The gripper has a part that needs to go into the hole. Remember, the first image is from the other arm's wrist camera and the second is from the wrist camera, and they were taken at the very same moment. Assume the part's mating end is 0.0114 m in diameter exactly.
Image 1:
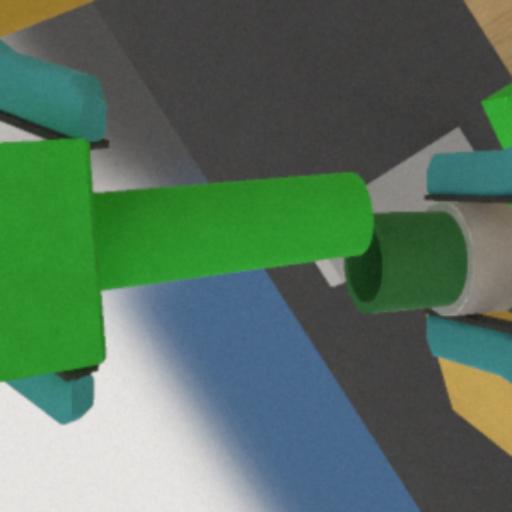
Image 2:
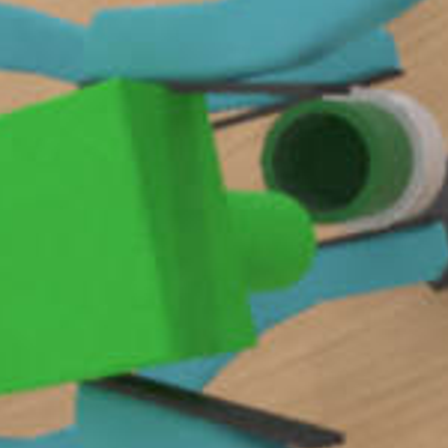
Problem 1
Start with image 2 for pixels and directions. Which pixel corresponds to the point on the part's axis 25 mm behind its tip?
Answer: (170,243)

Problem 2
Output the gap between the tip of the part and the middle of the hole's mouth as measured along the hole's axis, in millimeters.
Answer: 4.8 mm

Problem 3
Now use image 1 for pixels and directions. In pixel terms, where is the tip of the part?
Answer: (353,213)

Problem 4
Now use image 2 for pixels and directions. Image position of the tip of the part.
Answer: (269,241)

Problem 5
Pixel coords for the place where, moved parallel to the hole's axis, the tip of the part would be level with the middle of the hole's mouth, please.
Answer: (283,238)

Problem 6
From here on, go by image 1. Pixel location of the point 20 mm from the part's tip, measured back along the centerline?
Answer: (209,229)

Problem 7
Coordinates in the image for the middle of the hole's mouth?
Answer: (364,262)

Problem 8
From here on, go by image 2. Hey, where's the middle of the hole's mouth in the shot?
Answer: (320,162)

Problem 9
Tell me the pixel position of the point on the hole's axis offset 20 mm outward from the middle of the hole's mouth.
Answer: (258,167)

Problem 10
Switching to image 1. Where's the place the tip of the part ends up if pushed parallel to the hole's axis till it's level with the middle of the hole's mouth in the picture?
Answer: (384,212)

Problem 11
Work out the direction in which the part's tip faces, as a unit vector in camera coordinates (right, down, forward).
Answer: [0.86, -0.08, 0.51]

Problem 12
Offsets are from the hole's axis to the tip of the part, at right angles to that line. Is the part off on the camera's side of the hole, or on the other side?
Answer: the camera's side

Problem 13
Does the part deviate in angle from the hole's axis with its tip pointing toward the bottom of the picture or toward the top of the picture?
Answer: up

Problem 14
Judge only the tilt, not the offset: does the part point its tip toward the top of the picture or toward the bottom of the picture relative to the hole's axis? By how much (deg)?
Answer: up, 4.5°

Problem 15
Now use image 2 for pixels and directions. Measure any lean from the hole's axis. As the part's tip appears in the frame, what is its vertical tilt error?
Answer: Tip tilted down
